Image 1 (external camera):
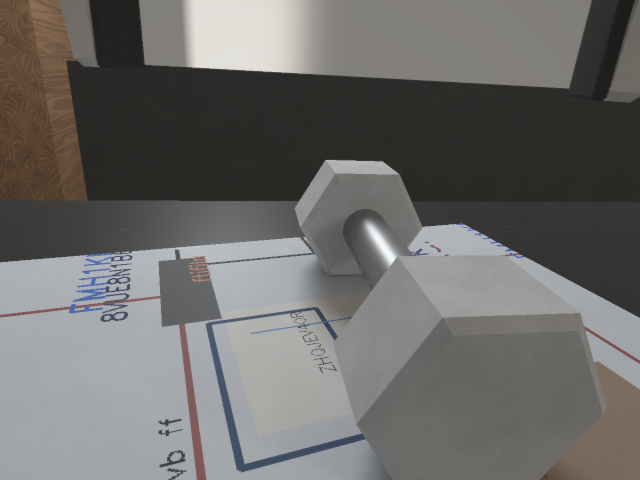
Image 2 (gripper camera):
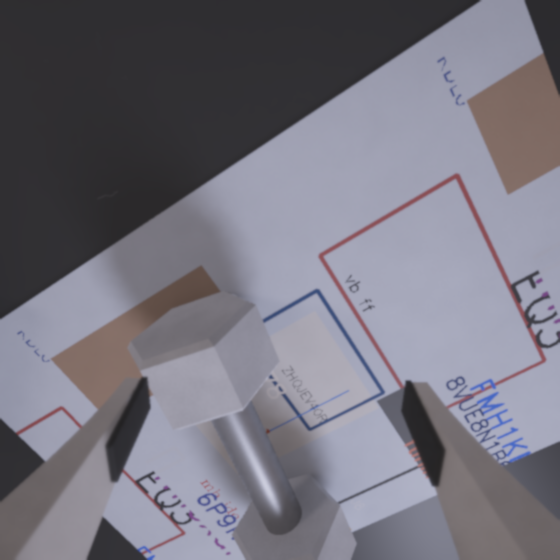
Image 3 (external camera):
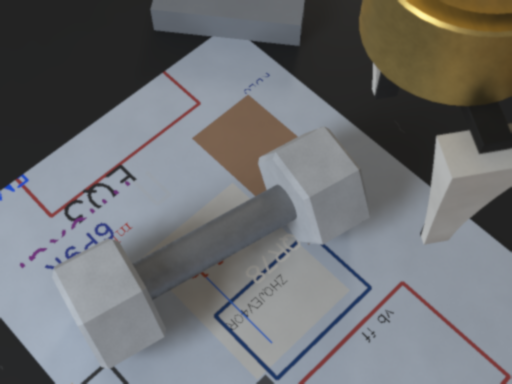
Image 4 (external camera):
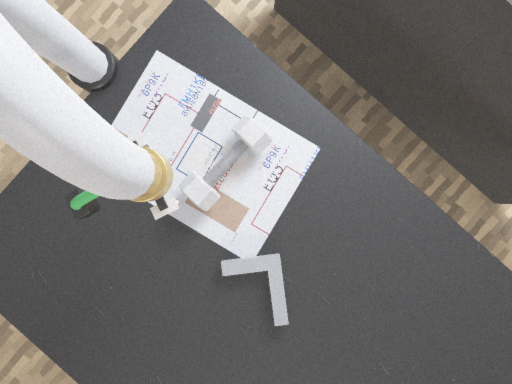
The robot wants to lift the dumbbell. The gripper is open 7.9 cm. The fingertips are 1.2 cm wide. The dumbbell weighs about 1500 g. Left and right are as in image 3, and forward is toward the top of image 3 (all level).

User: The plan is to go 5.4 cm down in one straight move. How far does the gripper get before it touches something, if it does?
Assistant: All the way
